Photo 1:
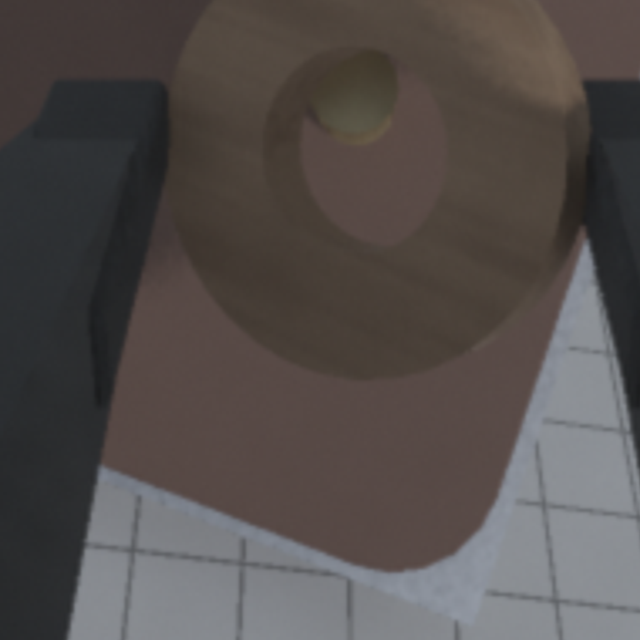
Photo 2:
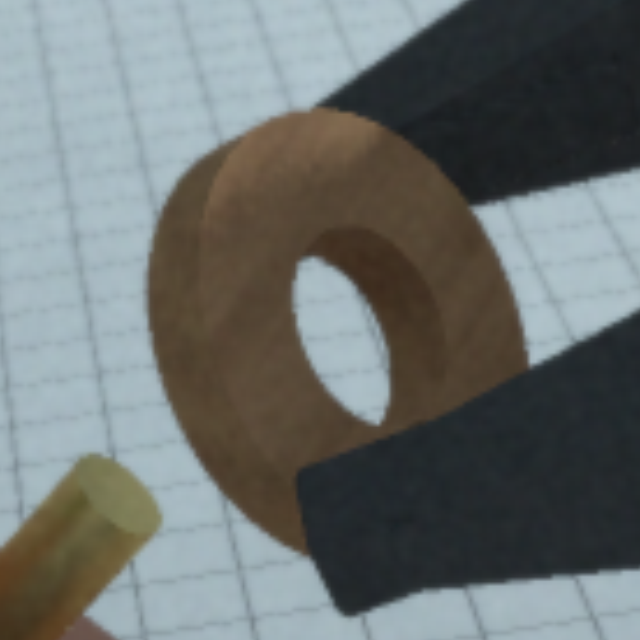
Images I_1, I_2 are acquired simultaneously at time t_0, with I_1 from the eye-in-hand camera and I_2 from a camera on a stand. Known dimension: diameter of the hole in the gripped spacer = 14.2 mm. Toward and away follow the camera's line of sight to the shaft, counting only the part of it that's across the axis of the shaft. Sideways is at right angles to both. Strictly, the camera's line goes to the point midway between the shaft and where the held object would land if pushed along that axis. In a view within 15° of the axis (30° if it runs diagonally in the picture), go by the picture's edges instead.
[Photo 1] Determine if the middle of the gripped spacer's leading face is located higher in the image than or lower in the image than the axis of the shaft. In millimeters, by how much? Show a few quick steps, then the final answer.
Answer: Leading end at [387, 146], shaft at [353, 87]
Gap along the axis ≈ 15.9 mm
Pushed straight on, it lands at [384, 154]
Its miss has a component of 67.0 px down in the image
Scale that way ≈ 12.16 px/mm
Offset = 67.0 / 12.16 = 5.5 mm
Answer: lower, 5.5 mm
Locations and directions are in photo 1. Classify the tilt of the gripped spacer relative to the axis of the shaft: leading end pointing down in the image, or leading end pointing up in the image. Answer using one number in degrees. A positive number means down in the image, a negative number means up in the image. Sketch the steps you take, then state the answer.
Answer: Leading end at [387, 146]
10 mm back along its center line: [322, 152]
If it were straight, that would be at [389, 139]
The difference has a component of 12.1 px down in the image
At about 15.34 px/mm, that's 12.1 / 15.34 = 0.8 mm
Its back end leans asin(0.8 / 10) = 5° that way, so its leading end points up in the image
Answer: -5
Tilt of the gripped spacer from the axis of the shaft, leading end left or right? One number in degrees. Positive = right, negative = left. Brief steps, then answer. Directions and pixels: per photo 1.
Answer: Leading end at [387, 146]
10 mm back along its center line: [322, 152]
If it were straight, that would be at [389, 139]
The difference has a component of 66.2 px left
At about 15.21 px/mm, that's 66.2 / 15.21 = 4.4 mm
Its back end leans asin(4.4 / 10) = 26° that way, so its leading end points right
Answer: 26
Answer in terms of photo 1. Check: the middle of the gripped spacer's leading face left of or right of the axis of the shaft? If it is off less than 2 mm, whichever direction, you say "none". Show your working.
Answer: Leading end at [387, 146], shaft at [353, 87]
Gap along the axis ≈ 15.9 mm
Pushed straight on, it lands at [384, 154]
Its miss has a component of 31.3 px right
Scale that way ≈ 12.09 px/mm
Offset = 31.3 / 12.09 = 2.6 mm
Answer: right
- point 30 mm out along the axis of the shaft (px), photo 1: [348, 49]
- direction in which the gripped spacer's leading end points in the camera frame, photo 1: [0.44, 0.08, 0.90]
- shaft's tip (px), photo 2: [119, 494]
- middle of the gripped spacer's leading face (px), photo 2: [315, 351]
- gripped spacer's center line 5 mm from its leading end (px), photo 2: [365, 329]
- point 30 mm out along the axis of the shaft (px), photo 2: [388, 193]
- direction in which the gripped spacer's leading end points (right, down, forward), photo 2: [-0.65, 0.22, 0.73]
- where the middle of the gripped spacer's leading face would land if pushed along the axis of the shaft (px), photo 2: [177, 503]
